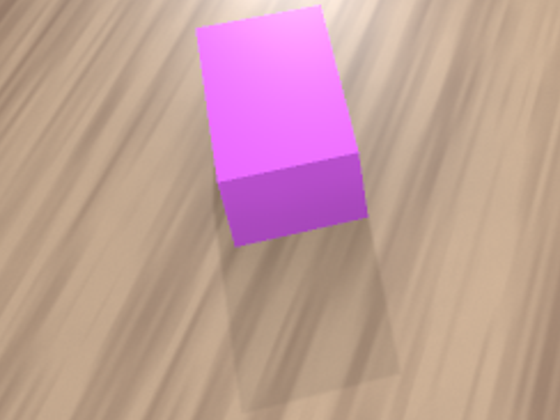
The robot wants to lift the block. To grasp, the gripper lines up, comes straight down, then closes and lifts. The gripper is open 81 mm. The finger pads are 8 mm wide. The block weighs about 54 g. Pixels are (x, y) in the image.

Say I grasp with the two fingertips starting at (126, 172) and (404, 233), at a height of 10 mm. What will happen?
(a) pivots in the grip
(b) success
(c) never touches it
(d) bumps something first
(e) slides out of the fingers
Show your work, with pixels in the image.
Way in: clear.
The fingers overlap it by 17 mm from their tips.
They meet a corner or a slope.
That's too steep for friction to hold.
Answer: e
